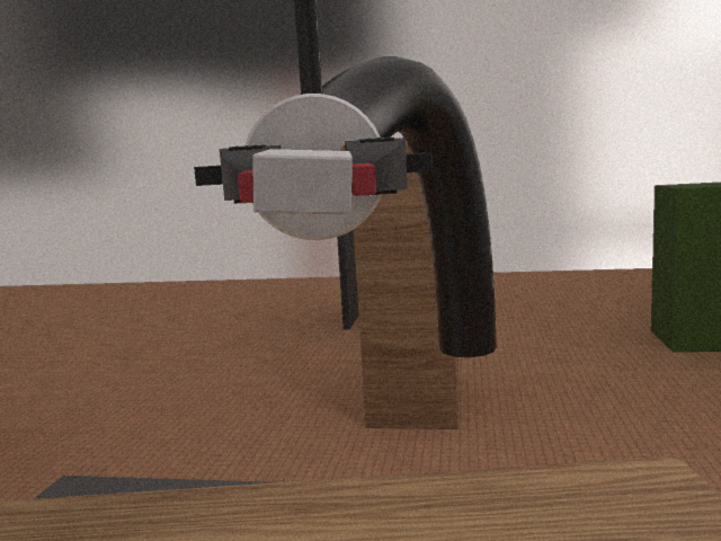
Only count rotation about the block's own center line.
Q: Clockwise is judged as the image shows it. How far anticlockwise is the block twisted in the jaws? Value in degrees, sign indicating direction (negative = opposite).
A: -5
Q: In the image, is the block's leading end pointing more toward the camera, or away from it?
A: toward
